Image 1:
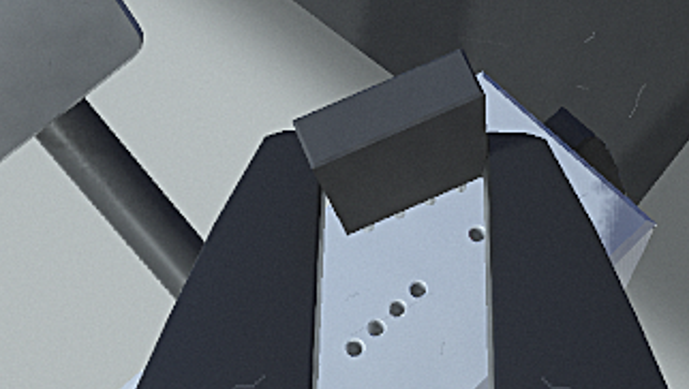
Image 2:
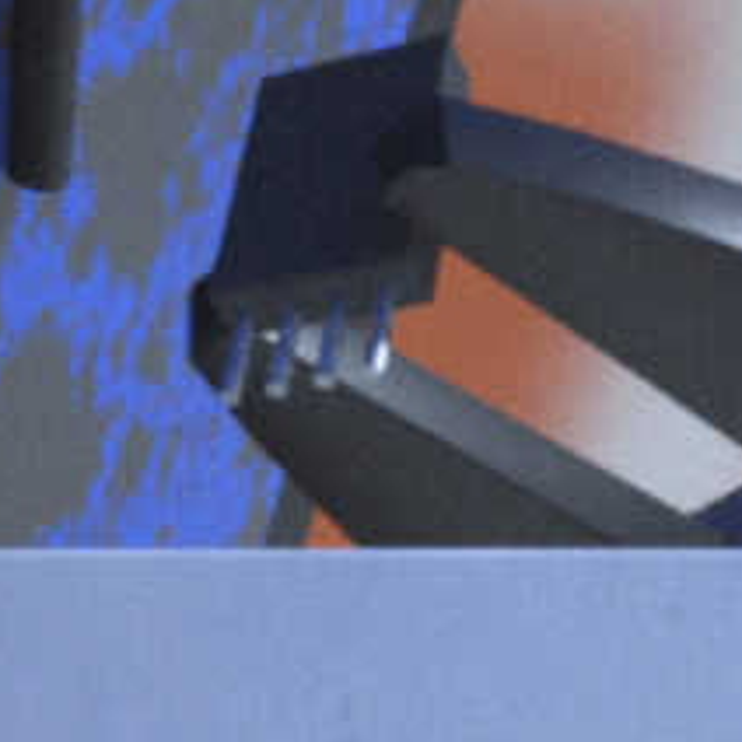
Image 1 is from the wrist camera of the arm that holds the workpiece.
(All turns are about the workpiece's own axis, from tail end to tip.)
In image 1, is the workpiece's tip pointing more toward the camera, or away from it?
away

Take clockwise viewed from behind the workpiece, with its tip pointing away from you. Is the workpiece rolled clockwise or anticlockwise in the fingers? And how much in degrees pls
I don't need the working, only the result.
24° anticlockwise

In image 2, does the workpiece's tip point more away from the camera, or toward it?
toward
